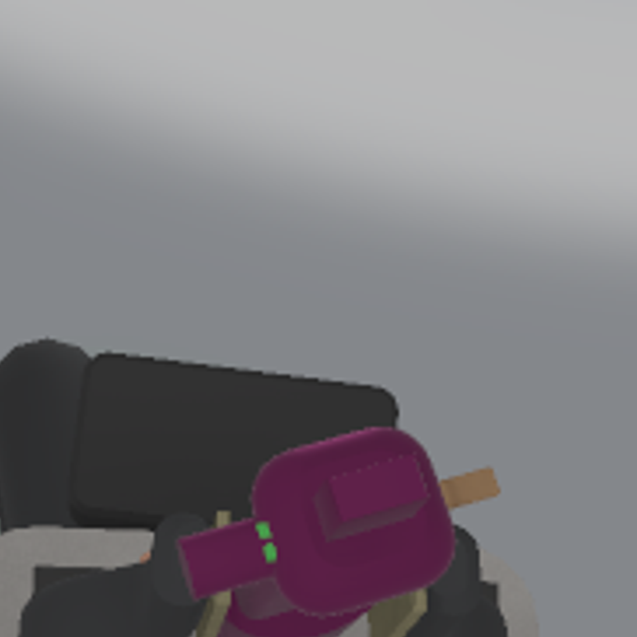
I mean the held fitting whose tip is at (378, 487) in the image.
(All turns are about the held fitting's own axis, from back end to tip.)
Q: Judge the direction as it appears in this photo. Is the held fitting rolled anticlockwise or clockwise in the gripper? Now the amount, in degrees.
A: Anticlockwise, 18.1°
